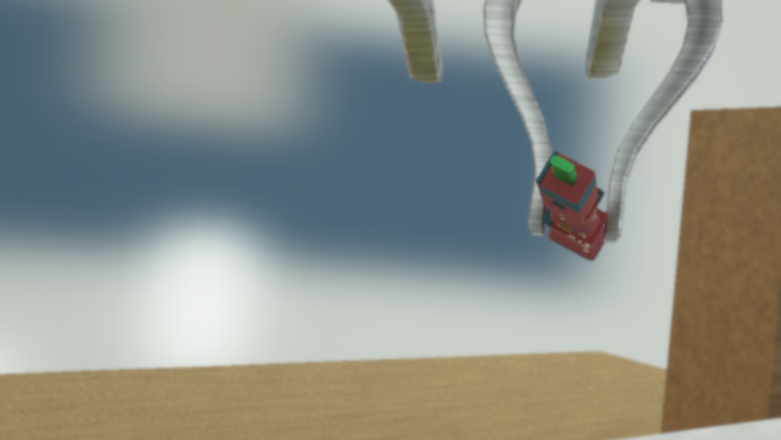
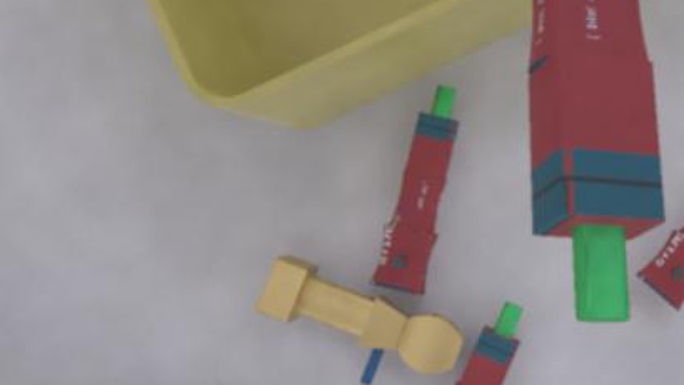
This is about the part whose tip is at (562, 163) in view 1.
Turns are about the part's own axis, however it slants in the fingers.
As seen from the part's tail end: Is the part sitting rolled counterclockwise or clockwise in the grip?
counterclockwise

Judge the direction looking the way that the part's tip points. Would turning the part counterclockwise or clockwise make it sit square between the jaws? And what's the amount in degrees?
clockwise, 23°
